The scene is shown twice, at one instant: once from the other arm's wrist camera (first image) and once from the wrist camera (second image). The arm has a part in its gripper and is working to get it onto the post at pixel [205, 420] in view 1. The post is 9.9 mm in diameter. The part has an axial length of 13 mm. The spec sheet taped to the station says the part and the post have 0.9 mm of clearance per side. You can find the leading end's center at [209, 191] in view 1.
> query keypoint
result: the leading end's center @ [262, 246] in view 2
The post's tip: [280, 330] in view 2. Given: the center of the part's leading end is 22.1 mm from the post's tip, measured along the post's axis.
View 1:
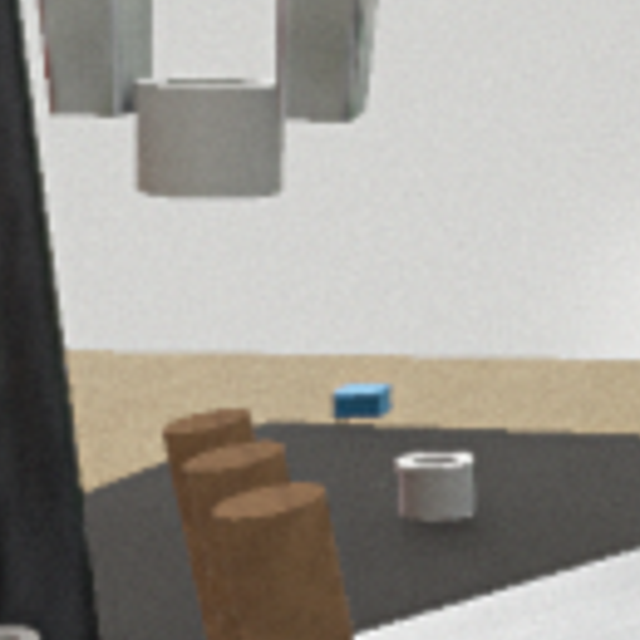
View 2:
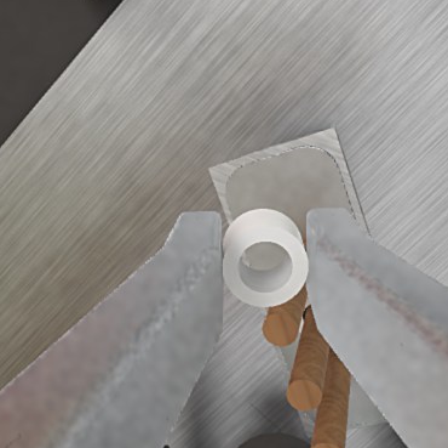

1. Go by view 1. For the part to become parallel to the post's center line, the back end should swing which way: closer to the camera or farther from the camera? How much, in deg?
3 deg farther

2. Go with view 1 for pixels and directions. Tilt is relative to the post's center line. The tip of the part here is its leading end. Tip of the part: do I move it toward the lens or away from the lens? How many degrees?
Toward the lens, 3°

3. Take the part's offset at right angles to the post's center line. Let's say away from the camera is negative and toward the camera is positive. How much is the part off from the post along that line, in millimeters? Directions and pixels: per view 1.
-31 mm

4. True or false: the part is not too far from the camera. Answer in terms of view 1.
False

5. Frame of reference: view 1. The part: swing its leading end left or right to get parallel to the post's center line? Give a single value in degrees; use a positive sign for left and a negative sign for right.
-11

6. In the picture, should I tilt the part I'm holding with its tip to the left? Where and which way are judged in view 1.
No
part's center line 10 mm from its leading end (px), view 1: [209, 109]
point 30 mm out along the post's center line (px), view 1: [148, 148]
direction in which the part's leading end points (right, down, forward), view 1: [-0.01, 0.97, 0.25]
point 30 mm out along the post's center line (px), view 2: [262, 386]
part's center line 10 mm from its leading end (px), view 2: [264, 261]
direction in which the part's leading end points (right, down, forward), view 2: [-0.01, -0.30, 0.95]
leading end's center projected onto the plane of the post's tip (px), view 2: [276, 219]
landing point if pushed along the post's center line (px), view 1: [244, 363]
